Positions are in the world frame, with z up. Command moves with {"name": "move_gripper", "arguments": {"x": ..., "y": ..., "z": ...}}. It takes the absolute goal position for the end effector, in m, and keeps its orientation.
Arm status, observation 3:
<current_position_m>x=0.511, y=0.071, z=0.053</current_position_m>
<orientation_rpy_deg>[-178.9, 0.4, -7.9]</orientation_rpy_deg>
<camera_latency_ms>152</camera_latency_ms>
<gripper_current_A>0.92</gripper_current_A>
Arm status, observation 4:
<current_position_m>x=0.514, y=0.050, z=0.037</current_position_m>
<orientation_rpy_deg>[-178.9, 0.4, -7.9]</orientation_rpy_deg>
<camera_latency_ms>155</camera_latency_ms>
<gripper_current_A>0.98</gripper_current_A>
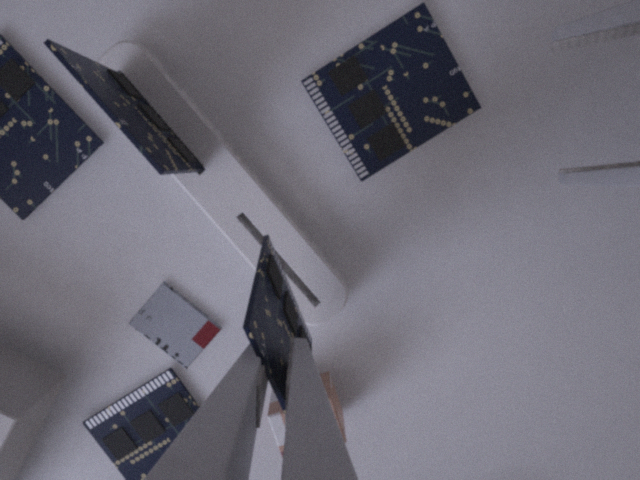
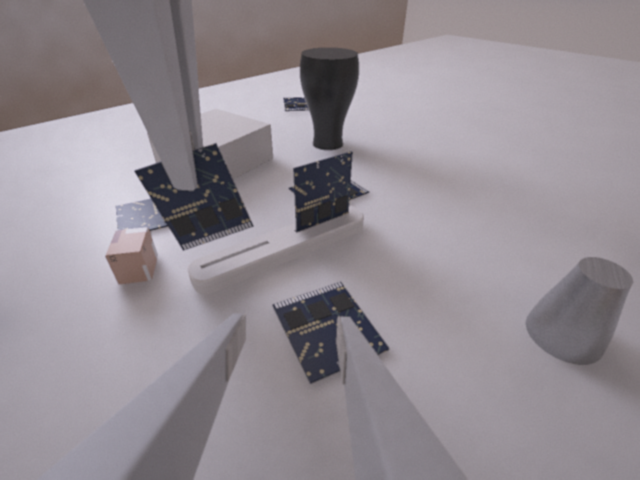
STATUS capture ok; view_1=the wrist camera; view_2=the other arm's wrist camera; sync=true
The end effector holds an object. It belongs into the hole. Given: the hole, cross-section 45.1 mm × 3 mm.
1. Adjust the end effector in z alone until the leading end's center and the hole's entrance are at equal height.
{"name": "move_gripper", "arguments": {"x": 0.514, "y": 0.050, "z": 0.022}}
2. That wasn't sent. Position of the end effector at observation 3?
x=0.511, y=0.071, z=0.053
